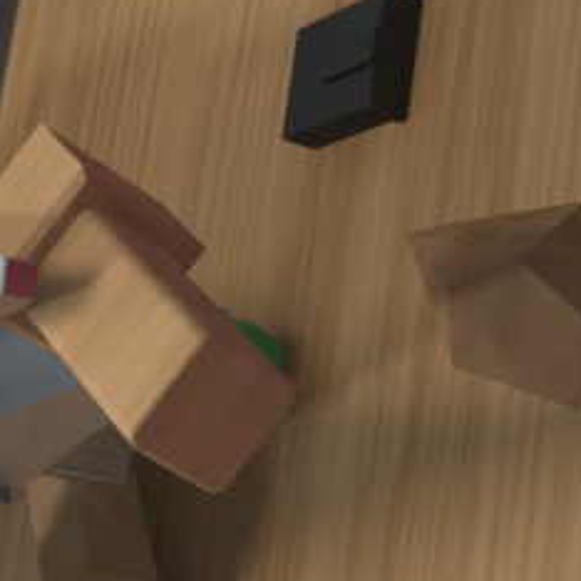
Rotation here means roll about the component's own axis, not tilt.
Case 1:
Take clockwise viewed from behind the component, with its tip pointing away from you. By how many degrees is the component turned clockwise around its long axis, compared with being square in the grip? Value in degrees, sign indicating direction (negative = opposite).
-17

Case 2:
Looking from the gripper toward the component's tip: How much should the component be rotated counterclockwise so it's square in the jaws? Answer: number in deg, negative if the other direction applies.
-17

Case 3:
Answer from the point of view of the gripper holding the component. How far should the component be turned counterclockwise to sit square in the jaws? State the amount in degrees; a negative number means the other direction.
-17
